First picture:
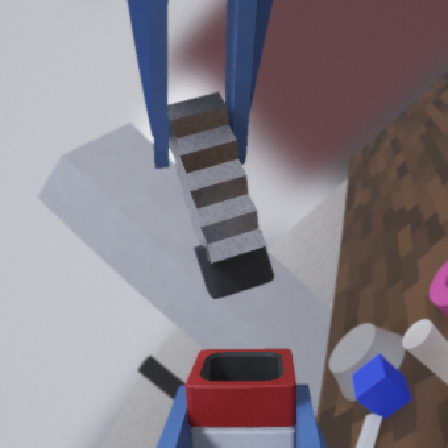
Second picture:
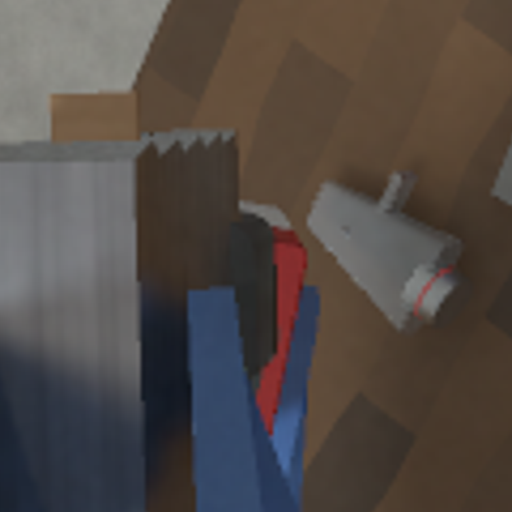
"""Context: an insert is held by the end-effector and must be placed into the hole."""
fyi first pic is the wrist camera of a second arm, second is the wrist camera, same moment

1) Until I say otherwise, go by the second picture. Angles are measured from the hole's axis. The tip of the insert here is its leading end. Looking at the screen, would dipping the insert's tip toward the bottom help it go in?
No
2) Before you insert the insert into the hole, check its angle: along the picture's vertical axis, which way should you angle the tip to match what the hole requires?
Up
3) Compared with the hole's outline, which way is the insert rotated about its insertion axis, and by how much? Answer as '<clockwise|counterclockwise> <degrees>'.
counterclockwise 13
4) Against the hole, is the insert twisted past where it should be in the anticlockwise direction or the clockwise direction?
anticlockwise
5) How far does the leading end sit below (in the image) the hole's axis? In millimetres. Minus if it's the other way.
-8.3
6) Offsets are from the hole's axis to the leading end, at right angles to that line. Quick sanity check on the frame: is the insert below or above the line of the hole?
Above
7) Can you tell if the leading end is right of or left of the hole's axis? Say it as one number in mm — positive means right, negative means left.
1.1
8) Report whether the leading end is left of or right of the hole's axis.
Right
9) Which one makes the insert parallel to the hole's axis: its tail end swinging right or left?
Right
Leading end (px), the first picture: (240, 286)
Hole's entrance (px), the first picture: (242, 365)
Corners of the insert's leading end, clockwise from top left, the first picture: (208, 291), (263, 274), (276, 280), (214, 300)
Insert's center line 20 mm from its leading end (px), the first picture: (217, 209)
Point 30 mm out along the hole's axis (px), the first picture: (238, 241)
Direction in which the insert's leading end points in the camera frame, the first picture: [0.28, 0.96, 0.08]
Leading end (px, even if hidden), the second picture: (198, 291)
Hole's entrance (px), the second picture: (183, 330)
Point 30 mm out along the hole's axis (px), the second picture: (190, 401)
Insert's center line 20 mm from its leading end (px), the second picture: (148, 320)
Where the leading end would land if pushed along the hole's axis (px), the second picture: (193, 260)
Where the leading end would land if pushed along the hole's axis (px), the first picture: (242, 353)
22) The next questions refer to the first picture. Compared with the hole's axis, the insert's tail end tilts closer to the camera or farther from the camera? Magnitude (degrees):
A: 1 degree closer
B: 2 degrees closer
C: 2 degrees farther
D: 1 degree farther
C
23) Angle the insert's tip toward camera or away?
away
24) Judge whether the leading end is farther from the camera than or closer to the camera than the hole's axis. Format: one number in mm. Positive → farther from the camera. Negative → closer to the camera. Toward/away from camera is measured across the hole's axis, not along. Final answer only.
8.3
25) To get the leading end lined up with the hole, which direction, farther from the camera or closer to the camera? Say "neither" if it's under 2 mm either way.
Closer
